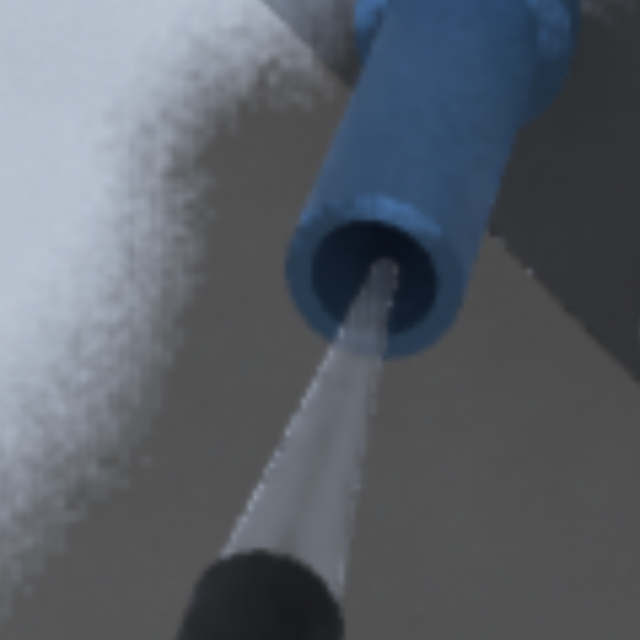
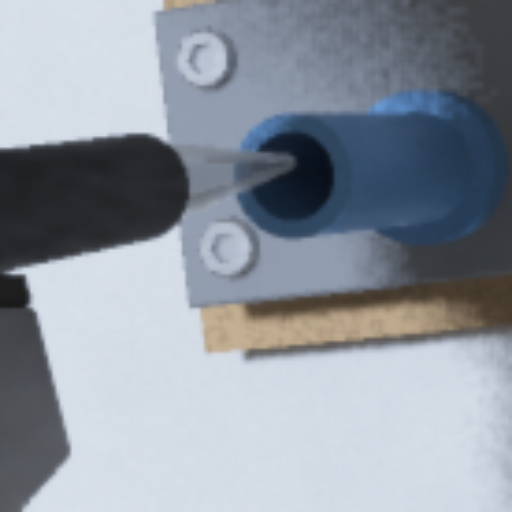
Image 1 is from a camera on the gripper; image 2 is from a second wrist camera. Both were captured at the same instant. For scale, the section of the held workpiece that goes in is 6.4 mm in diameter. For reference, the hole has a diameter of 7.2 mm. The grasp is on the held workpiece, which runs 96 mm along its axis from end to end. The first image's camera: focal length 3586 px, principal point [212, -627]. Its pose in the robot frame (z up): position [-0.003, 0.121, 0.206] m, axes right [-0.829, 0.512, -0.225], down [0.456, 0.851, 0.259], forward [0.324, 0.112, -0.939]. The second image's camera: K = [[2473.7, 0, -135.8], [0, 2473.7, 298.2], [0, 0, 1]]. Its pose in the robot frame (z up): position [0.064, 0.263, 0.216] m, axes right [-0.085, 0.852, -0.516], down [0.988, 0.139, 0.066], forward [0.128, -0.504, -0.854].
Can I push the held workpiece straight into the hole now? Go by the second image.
No. Swing the held workpiece's back end 2° up in the image and 2° away from the camera, pivoting on its leading end. Move the held workpiece 1 mm down in the image. Then slide it straight in.
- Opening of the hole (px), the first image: [374, 278]
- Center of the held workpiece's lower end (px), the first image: [386, 267]
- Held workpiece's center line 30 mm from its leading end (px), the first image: [271, 605]
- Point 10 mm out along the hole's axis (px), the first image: [339, 371]
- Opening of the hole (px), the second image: [291, 176]
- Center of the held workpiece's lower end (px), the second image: [288, 162]
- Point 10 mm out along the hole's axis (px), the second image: [243, 179]
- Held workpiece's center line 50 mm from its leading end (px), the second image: [21, 206]
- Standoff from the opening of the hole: 0 mm
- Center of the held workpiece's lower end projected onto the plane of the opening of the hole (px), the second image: [288, 162]
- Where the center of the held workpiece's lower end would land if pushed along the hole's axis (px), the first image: [386, 265]
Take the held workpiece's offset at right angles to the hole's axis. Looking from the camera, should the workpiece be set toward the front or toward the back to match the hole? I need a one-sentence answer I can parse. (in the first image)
It should be set toward the back.
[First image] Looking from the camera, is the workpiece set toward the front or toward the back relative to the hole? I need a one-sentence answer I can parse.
It is set toward the front.
